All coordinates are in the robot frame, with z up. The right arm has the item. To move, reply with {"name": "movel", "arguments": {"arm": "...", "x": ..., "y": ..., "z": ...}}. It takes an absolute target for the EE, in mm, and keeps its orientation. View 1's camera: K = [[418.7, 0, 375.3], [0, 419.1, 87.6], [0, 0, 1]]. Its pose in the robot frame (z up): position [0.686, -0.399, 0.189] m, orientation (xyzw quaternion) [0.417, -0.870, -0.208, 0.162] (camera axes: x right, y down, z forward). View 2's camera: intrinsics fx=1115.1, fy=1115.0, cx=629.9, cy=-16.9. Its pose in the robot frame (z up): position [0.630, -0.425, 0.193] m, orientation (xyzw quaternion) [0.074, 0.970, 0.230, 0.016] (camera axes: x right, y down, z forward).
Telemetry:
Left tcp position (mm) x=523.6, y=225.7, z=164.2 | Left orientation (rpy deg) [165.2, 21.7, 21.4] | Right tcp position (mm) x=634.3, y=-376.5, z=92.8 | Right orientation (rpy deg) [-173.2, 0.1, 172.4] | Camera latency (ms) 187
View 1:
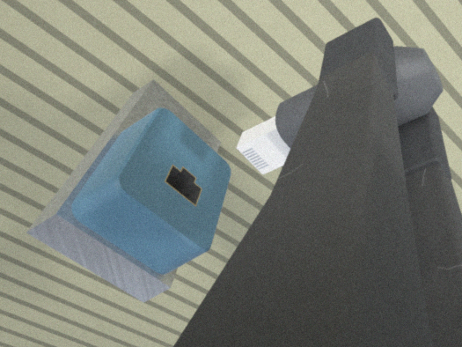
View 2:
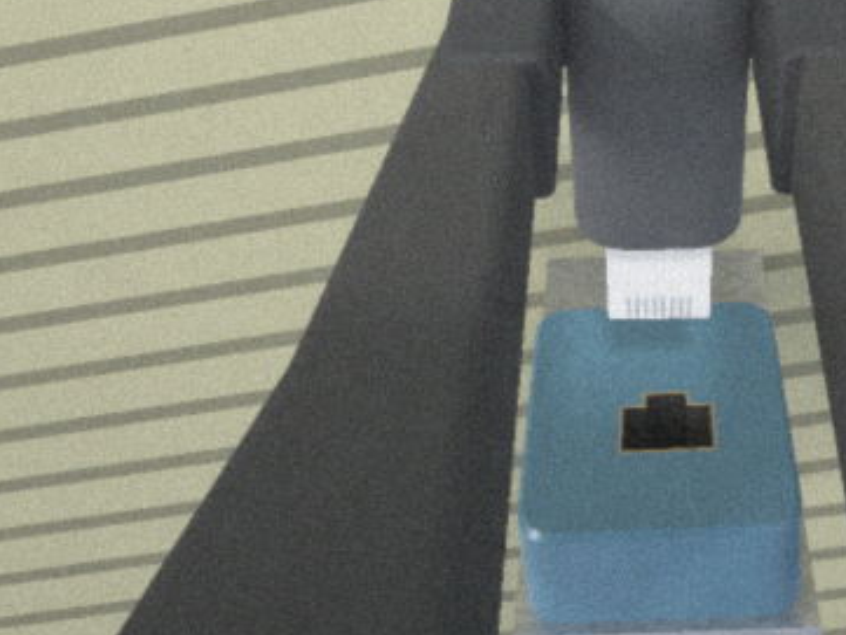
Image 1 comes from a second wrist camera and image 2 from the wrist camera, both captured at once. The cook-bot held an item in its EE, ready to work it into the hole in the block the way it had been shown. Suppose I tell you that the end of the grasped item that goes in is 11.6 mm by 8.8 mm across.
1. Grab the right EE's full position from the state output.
x=634.3, y=-376.5, z=92.8
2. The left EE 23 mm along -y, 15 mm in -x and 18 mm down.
{"name": "movel", "arguments": {"arm": "left", "x": 508.6, "y": 202.7, "z": 146.2}}
